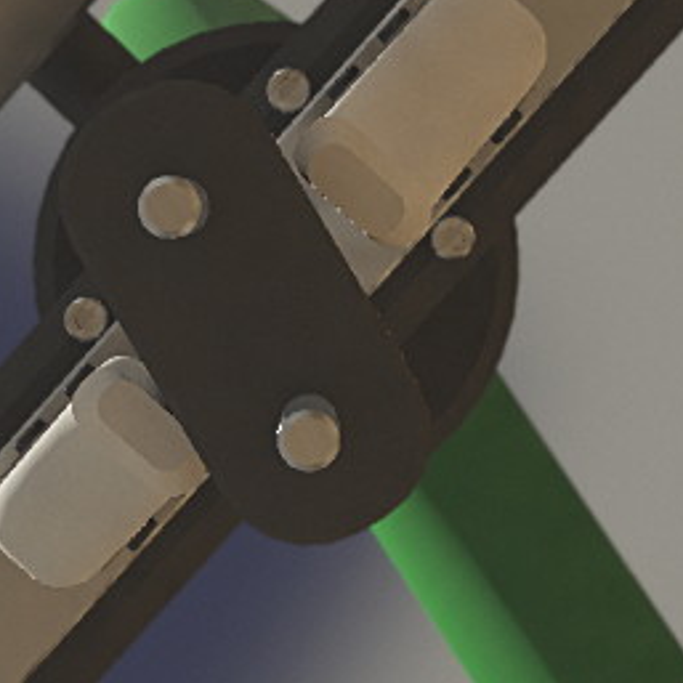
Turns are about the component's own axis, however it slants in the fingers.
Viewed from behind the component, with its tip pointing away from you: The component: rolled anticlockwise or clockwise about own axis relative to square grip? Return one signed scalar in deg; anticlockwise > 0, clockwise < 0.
17
